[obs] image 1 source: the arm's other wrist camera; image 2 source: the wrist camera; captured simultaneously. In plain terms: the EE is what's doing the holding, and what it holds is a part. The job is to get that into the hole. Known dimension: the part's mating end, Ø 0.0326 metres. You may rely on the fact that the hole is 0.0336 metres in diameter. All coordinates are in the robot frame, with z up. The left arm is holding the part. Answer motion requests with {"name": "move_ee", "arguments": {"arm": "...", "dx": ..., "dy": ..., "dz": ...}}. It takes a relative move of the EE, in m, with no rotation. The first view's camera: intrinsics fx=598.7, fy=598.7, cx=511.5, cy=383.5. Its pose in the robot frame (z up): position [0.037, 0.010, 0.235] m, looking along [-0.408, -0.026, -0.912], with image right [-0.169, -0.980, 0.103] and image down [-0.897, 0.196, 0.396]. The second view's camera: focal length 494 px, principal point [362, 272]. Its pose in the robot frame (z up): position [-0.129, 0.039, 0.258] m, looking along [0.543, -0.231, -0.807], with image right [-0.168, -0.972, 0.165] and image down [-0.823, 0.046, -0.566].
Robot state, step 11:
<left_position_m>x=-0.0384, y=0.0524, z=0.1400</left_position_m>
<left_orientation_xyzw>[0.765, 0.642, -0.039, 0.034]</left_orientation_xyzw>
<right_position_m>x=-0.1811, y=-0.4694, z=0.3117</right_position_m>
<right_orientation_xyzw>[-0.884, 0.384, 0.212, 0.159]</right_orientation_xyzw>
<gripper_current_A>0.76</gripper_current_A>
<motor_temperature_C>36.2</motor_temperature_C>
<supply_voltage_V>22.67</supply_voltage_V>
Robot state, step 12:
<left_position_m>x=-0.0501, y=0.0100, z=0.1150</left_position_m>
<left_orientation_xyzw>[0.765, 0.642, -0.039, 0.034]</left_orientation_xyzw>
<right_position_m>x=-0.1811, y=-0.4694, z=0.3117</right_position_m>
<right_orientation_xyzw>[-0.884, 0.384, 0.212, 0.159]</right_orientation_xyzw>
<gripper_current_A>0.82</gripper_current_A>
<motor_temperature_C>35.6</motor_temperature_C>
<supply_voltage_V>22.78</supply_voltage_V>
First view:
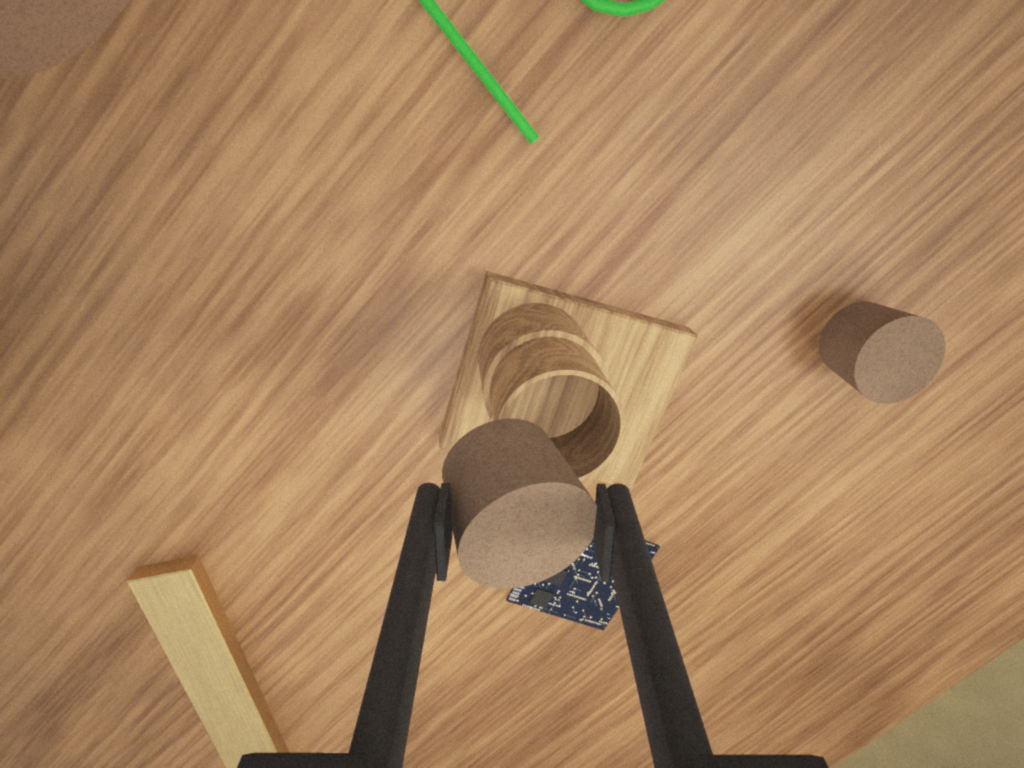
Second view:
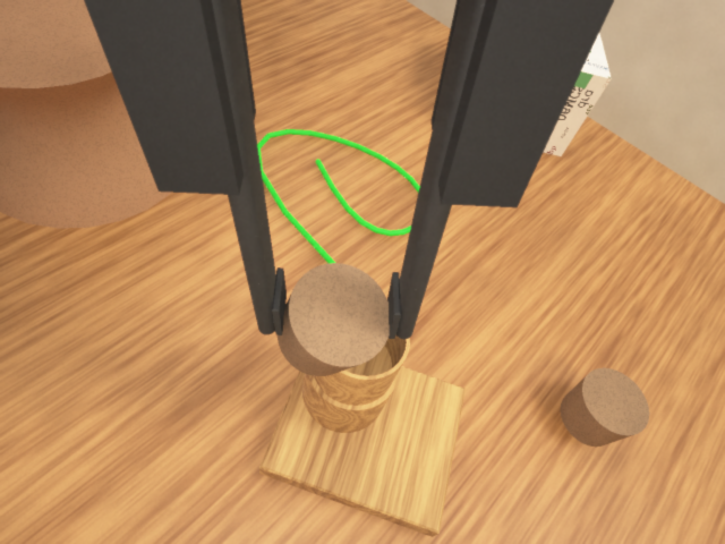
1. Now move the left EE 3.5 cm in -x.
{"name": "move_ee", "arguments": {"arm": "left", "dx": -0.0350, "dy": 0.0000, "dz": 0.0000}}

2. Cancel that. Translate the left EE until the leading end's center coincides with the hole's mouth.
{"name": "move_ee", "arguments": {"arm": "left", "dx": 0.0020, "dy": -0.0189, "dz": -0.0078}}
